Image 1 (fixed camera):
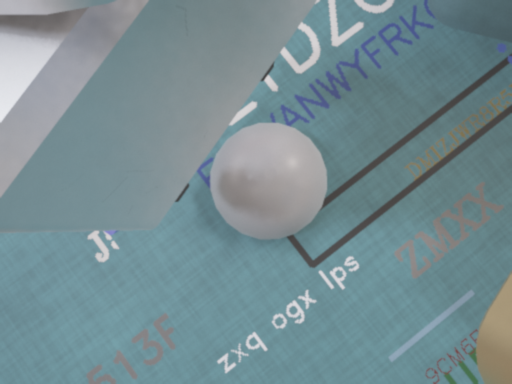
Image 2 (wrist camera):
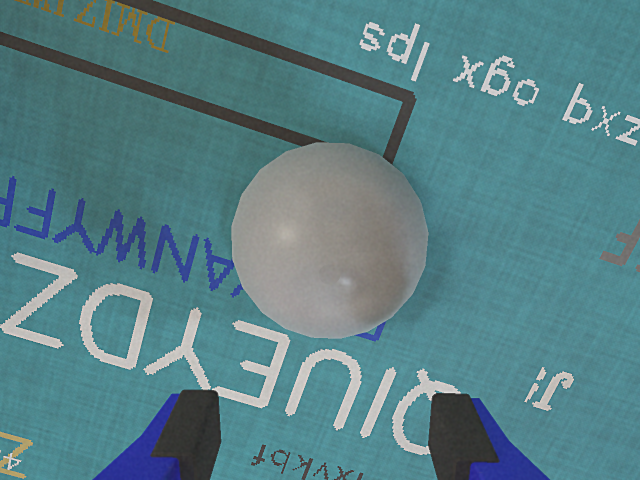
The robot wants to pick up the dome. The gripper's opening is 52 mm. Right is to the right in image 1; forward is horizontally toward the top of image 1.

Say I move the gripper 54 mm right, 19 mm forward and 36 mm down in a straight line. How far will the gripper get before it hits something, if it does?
About 37 mm
